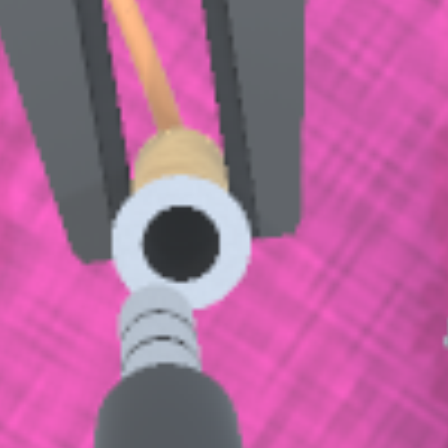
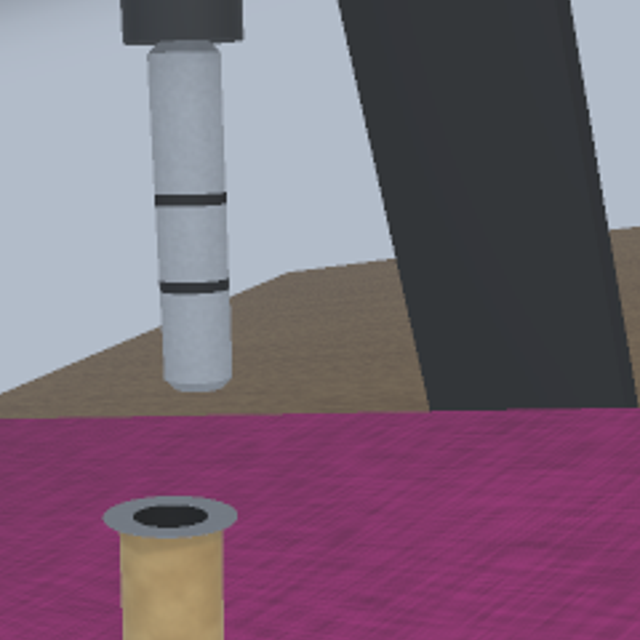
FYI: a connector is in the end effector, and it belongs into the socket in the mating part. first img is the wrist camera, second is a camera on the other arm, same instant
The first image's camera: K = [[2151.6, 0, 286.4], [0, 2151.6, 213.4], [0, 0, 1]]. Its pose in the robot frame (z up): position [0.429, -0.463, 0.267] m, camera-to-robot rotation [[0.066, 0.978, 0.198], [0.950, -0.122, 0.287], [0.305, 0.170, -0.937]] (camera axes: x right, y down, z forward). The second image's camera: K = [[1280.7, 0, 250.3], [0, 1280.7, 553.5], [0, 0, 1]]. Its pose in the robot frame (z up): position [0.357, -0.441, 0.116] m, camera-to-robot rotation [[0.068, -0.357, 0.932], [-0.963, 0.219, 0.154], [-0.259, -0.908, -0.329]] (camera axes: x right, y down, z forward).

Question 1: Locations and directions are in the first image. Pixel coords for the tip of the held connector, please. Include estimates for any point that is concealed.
(156, 317)

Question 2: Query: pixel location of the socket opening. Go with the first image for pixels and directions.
(181, 243)

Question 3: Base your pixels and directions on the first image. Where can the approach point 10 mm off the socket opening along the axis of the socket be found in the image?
(181, 270)

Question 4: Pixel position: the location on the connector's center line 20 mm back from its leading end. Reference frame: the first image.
(163, 389)

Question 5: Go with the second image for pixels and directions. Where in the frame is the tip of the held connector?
(199, 387)

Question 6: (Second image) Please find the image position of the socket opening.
(170, 516)

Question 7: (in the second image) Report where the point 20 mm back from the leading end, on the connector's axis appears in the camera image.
(188, 163)

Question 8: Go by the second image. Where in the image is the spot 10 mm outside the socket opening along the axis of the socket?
(168, 412)

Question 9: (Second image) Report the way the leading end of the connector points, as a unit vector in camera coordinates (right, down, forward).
[0.03, 0.95, 0.32]

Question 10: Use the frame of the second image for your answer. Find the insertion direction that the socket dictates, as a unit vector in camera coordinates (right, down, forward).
[0.00, 0.94, 0.34]

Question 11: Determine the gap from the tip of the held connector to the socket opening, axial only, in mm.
12

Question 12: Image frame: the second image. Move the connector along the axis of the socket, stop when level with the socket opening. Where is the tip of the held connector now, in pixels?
(200, 505)

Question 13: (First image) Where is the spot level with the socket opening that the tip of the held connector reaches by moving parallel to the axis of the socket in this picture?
(157, 283)

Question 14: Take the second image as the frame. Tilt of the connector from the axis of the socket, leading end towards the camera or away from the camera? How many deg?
1 degree towards

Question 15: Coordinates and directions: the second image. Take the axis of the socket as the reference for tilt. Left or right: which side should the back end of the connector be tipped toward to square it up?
Right

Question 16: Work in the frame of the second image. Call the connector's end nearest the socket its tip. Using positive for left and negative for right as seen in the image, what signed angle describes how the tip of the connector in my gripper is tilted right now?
-2°

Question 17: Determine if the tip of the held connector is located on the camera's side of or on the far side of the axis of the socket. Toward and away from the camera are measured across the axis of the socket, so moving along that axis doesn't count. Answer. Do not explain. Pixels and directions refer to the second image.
Far side

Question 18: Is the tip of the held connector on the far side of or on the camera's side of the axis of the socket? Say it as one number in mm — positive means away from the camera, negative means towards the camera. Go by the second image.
3

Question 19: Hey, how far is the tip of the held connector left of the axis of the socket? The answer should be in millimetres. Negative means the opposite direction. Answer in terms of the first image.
2

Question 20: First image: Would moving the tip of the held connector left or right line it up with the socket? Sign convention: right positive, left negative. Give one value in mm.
2
